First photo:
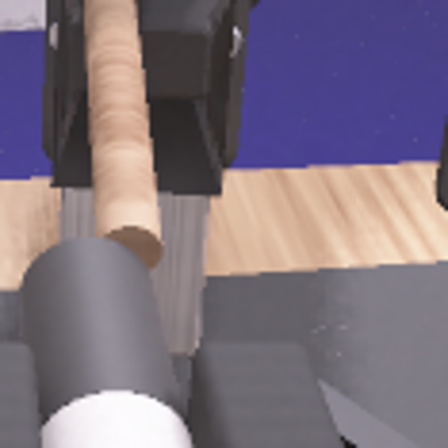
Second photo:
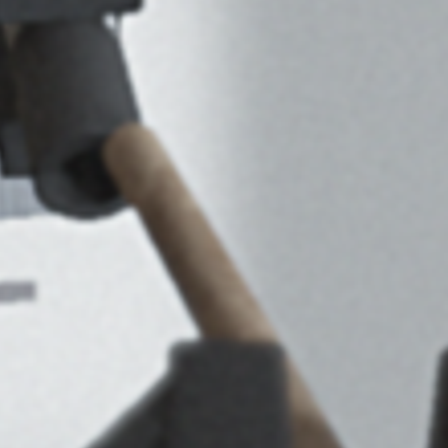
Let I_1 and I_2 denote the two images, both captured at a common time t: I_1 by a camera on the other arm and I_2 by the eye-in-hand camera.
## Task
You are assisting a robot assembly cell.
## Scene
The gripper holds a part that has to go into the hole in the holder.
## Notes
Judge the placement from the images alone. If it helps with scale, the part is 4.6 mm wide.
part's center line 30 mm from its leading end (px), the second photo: (276, 404)
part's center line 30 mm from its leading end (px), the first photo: (111, 33)
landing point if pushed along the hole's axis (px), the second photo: (131, 145)
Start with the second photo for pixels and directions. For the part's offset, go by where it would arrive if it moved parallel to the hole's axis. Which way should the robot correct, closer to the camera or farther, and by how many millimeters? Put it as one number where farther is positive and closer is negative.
+2.4 mm
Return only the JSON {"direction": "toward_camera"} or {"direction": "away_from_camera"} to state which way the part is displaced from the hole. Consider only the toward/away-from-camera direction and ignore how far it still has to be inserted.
{"direction": "toward_camera"}
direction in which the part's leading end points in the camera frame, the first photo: [-0.05, 0.61, -0.79]
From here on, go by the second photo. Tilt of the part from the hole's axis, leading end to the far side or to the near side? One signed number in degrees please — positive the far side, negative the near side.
+1.3
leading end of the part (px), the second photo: (132, 149)
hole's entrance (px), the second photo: (93, 179)
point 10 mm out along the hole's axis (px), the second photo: (111, 262)
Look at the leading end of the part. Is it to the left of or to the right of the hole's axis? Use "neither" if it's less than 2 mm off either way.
right
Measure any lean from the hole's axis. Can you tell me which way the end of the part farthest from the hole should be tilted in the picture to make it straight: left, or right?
Left
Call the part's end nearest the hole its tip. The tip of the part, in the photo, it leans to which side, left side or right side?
left
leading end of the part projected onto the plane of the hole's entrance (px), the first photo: (130, 255)
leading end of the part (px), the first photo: (129, 251)
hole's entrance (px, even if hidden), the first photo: (85, 291)
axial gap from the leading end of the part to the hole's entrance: 0.5 mm
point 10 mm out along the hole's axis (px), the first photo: (74, 222)
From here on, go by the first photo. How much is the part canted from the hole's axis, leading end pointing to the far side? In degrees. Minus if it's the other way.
+7.6
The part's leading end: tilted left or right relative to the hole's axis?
left
